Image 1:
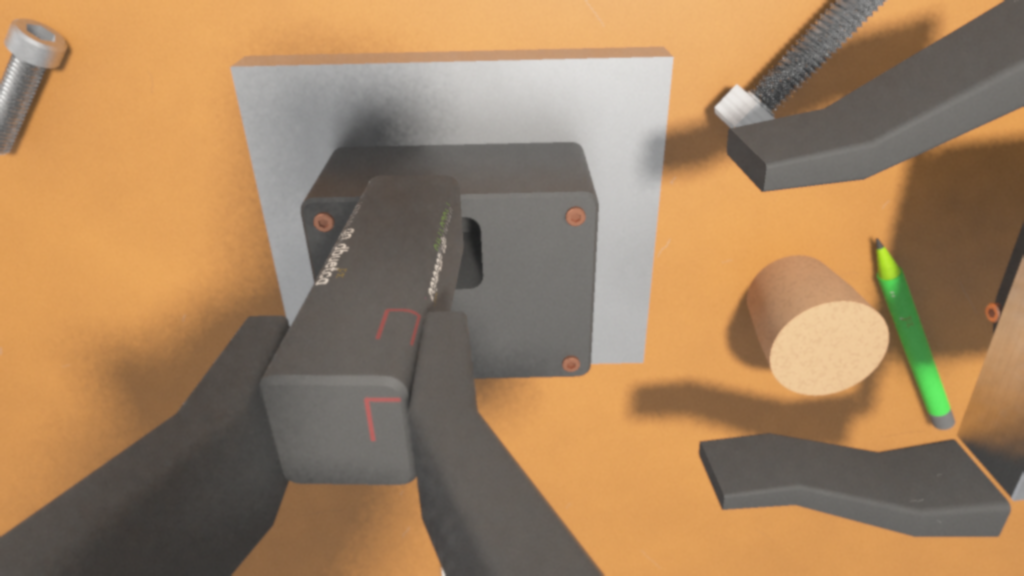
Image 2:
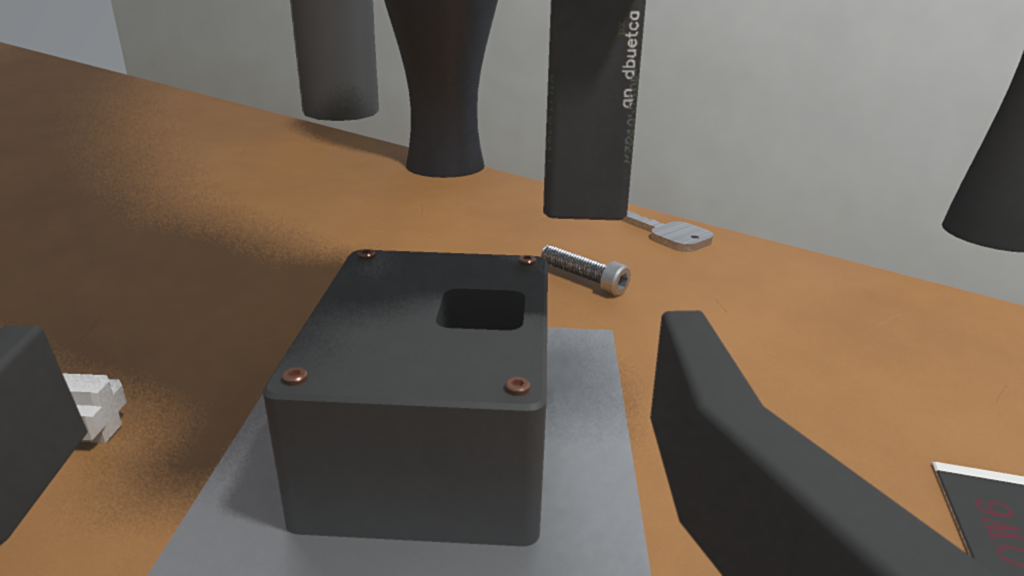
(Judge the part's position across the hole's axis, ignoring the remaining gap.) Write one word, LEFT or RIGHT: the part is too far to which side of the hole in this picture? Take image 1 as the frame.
LEFT

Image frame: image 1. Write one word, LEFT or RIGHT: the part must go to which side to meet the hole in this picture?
RIGHT

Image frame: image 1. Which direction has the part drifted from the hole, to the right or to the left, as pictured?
It has drifted to the left.

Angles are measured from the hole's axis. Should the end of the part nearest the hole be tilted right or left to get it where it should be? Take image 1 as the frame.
left

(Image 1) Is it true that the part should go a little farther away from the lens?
Yes

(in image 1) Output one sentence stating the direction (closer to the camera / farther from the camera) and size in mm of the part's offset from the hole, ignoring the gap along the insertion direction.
The part is 20.7 mm closer to the camera.
